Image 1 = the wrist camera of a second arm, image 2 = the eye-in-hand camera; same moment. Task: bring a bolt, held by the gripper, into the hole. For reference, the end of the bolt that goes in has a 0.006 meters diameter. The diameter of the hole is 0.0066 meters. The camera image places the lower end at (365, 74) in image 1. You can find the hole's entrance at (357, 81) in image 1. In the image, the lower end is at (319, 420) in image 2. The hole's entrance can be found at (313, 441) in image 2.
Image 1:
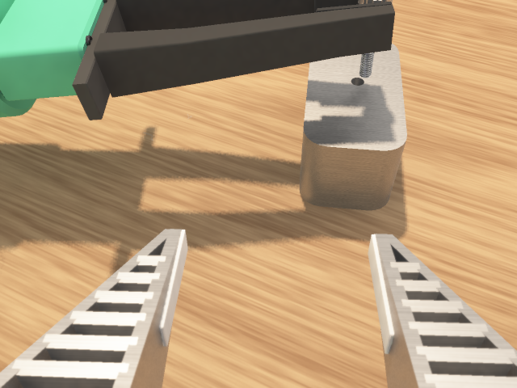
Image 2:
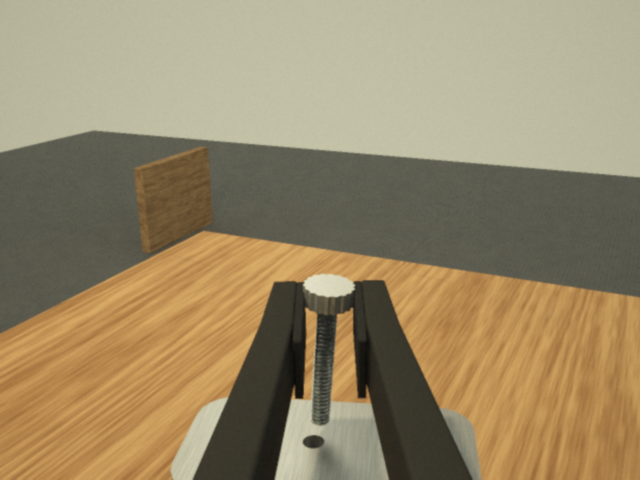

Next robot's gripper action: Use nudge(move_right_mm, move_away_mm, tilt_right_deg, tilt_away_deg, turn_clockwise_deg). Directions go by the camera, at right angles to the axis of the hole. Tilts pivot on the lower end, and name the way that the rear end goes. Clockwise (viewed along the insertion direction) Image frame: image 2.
nudge(-2.0, -2.6, -4, 3, 0)
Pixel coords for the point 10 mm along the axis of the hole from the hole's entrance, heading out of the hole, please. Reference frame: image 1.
(360, 64)
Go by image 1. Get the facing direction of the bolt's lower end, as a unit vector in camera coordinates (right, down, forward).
[0.07, 0.58, 0.81]
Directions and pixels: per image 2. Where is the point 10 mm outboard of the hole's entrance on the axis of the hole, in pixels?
(312, 412)
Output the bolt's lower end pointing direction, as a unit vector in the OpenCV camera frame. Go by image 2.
[-0.06, 0.93, 0.37]
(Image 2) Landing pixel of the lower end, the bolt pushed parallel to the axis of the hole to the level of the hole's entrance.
(320, 436)
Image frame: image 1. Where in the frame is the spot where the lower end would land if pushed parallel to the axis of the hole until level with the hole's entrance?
(363, 83)
